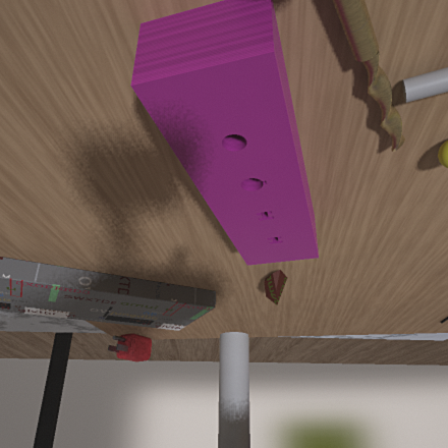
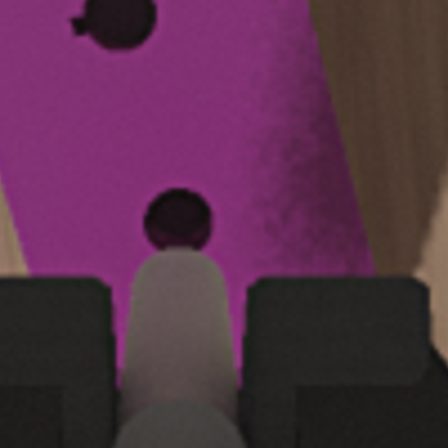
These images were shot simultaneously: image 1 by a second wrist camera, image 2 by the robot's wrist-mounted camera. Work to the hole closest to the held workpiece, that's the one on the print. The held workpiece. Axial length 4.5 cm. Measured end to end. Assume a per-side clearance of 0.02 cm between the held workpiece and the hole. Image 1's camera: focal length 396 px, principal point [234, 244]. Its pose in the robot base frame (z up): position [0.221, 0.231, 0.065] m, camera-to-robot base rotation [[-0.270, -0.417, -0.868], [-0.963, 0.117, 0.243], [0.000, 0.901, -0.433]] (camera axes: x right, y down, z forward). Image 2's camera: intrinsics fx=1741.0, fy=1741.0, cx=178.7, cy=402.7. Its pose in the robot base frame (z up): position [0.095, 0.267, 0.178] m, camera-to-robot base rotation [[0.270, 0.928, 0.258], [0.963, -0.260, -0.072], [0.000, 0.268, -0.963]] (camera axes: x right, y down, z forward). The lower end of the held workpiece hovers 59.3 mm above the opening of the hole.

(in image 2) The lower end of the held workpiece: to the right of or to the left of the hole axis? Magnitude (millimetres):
Right, 0.1 mm
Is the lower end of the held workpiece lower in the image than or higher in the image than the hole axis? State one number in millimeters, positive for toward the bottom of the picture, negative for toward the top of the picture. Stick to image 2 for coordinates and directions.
-4.3
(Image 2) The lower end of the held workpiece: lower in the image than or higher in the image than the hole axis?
Higher
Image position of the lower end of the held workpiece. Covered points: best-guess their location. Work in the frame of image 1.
[234, 335]
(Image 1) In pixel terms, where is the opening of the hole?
[234, 143]
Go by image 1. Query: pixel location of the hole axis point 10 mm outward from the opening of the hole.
[234, 169]
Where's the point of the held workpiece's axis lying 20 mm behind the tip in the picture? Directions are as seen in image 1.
[234, 419]
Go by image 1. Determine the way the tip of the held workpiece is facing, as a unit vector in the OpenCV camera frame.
[0.00, -0.90, 0.43]
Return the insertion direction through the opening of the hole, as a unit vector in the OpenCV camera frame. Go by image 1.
[0.00, -0.90, 0.43]
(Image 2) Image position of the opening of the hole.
[178, 222]
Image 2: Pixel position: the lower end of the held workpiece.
[179, 294]
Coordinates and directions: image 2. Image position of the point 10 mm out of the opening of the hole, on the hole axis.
[178, 238]
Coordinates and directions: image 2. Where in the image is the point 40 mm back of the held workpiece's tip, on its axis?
[179, 439]
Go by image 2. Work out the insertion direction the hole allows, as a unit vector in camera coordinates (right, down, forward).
[0.00, -0.27, 0.96]
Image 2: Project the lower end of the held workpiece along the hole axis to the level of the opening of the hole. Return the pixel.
[179, 184]
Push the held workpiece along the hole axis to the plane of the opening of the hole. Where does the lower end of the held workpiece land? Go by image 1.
[234, 151]
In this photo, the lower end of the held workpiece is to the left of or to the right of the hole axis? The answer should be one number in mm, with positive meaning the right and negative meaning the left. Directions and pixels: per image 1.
-0.1
